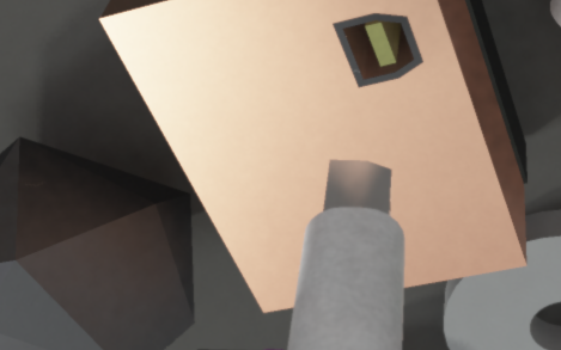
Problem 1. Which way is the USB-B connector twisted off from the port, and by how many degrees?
Clockwise, 18.6°

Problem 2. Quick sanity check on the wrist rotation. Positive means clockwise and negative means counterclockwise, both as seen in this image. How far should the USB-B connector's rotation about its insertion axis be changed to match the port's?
-18.6°

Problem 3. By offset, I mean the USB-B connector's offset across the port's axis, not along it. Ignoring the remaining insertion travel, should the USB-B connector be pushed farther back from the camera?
No.

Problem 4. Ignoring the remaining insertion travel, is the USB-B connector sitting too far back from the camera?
Yes.

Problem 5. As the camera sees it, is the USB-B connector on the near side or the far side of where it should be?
the far side

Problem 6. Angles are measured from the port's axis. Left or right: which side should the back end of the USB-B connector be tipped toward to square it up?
Left

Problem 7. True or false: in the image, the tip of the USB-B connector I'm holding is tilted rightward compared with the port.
False
